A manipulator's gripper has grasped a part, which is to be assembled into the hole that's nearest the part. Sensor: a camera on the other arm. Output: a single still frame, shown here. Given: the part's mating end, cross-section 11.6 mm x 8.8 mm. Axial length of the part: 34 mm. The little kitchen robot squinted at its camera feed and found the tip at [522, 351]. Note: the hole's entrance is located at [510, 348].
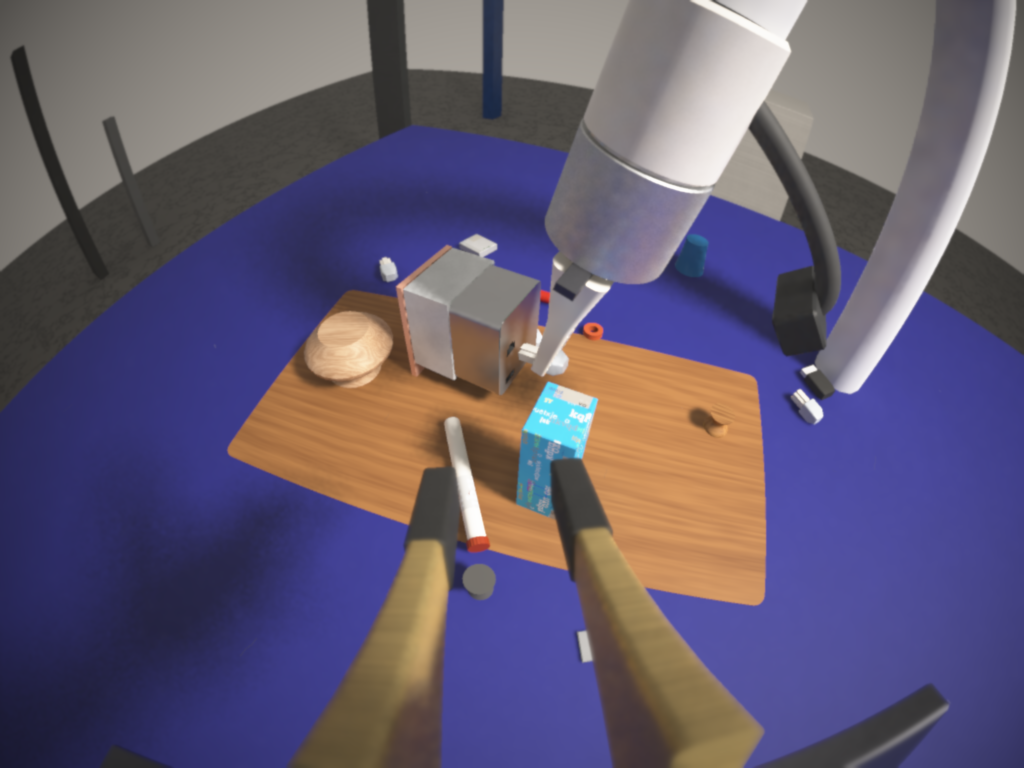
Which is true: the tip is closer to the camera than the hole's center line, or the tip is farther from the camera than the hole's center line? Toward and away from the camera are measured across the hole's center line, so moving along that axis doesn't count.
farther
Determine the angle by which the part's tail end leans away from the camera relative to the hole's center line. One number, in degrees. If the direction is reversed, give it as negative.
-5
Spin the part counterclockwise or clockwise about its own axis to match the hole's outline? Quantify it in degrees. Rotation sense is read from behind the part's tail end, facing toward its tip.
Can't tell exactly from this view: somewhere between 20 degrees clockwise and 9 degrees counterclockwise. I'd look again from closer, or from another side.
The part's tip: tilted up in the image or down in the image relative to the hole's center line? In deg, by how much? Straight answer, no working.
3 degrees down
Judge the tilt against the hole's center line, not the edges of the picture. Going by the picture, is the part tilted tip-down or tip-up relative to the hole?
tip-down
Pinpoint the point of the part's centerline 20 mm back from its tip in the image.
[547, 359]
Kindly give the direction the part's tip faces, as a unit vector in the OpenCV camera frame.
[-0.87, -0.32, 0.38]
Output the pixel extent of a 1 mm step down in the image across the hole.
1.4
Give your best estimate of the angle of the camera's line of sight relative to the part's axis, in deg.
68
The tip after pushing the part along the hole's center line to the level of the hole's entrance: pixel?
[513, 347]
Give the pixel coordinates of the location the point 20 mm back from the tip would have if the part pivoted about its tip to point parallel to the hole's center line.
[547, 361]
